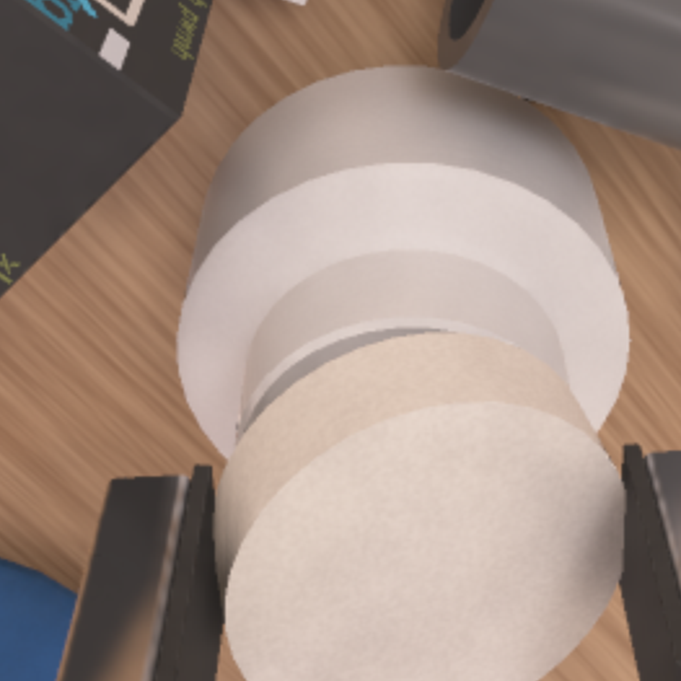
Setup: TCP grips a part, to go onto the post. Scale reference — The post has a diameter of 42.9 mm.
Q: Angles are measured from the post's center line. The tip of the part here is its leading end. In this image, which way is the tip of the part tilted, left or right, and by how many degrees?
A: Left, 13 degrees
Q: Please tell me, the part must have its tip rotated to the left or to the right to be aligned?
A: To the right.
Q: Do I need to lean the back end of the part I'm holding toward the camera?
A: No.
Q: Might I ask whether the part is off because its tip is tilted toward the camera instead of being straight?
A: No
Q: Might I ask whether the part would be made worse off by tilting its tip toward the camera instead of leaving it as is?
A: No
